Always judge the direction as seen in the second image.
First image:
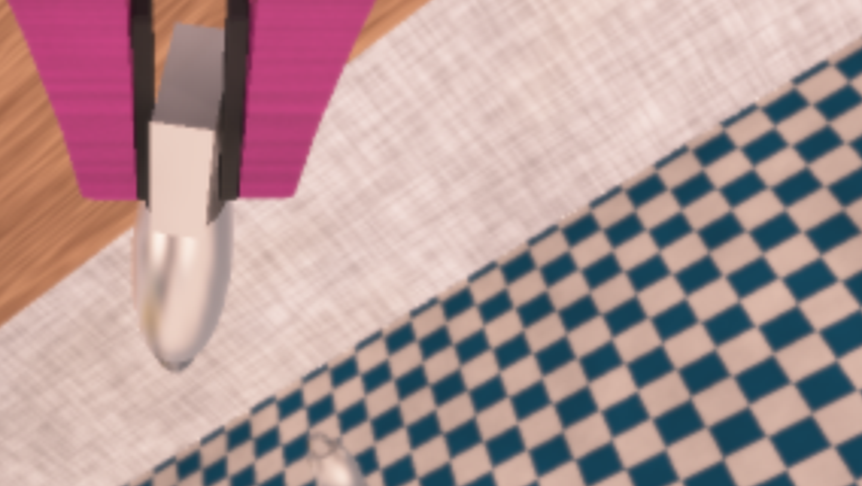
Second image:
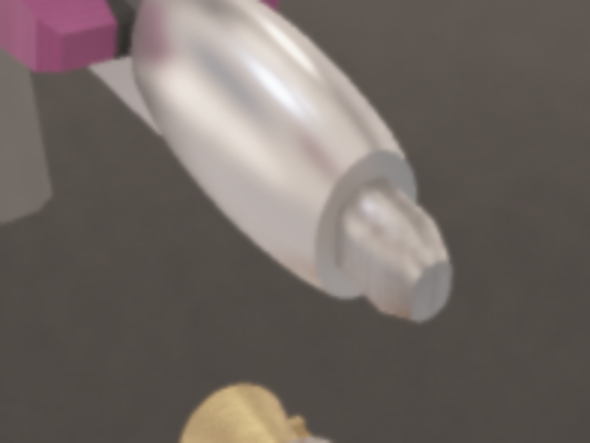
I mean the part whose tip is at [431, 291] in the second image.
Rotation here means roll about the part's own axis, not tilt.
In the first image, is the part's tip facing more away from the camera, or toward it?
away
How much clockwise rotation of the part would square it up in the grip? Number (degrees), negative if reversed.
9
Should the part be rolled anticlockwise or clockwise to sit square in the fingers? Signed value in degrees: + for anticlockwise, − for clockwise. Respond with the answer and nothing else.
-9
